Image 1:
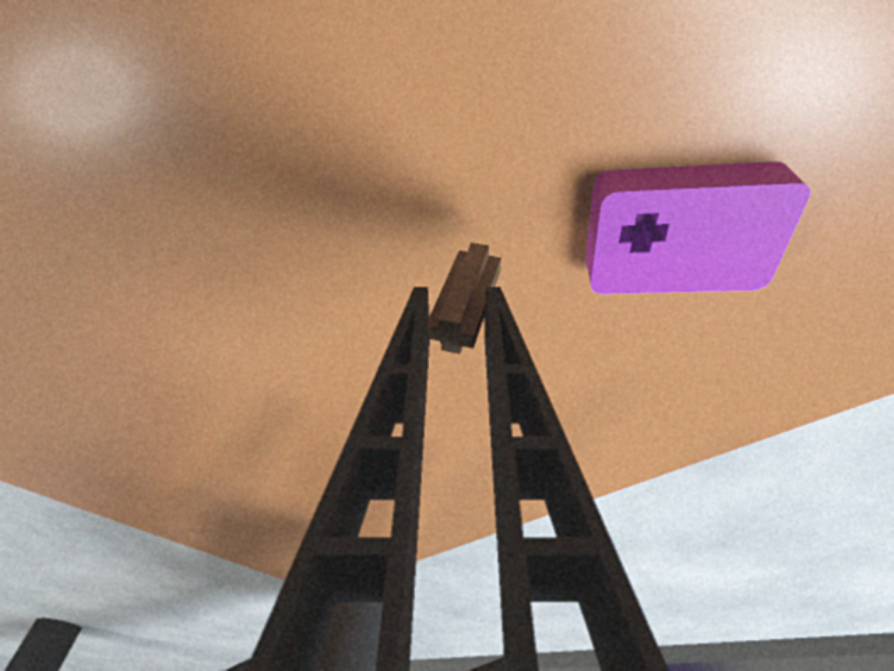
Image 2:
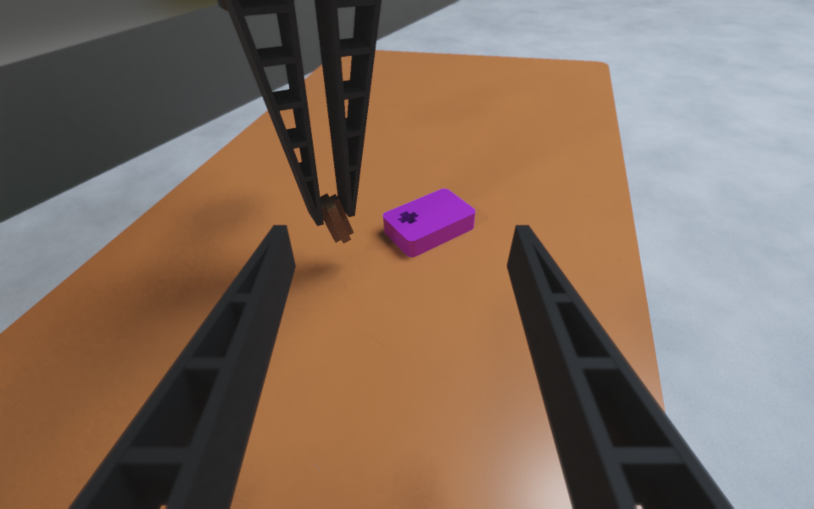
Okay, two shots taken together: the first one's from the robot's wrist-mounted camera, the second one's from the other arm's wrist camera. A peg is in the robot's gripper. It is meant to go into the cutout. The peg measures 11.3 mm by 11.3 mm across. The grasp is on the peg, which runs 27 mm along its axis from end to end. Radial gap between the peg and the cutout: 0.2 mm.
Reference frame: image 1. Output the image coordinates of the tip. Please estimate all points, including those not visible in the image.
[480, 260]
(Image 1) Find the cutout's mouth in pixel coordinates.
[643, 234]
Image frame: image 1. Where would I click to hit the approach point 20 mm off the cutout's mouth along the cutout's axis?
[662, 280]
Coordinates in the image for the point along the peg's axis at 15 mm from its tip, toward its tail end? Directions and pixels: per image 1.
[464, 300]
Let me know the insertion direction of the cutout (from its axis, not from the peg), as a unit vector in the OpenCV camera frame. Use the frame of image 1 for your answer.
[0.07, -0.68, 0.73]
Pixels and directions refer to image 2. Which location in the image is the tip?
[343, 235]
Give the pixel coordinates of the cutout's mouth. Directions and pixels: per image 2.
[408, 217]
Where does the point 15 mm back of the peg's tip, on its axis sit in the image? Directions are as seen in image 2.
[334, 217]
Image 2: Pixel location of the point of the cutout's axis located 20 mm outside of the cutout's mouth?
[406, 188]
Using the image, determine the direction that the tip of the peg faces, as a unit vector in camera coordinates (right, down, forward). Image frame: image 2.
[0.18, 0.56, 0.81]
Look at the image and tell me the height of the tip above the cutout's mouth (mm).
7.7
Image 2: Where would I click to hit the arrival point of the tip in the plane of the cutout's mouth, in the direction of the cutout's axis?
[345, 246]
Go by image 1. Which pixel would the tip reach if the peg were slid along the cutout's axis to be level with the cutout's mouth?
[481, 243]
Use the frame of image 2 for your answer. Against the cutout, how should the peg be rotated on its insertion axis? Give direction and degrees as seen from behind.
Anticlockwise 5°
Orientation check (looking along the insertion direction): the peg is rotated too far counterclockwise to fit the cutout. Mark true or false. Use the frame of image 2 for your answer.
False
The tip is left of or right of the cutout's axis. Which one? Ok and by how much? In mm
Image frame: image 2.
37.6 mm left
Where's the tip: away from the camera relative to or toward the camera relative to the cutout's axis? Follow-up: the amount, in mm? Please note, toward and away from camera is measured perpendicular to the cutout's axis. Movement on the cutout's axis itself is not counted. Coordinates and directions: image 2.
20.2 mm toward
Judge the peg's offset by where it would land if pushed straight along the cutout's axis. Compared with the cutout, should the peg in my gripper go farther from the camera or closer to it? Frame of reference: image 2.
It should go farther from the camera.
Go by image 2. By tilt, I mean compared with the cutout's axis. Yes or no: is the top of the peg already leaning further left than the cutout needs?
yes
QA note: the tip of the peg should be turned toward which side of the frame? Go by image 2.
Left
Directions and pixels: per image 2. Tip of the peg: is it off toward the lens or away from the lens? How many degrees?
Away from the lens, 11°
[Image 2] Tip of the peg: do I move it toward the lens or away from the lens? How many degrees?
Toward the lens, 11°
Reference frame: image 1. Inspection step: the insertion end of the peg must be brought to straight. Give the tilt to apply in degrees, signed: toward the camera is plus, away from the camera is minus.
-3°
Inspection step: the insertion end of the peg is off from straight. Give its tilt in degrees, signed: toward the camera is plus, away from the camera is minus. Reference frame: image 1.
3°
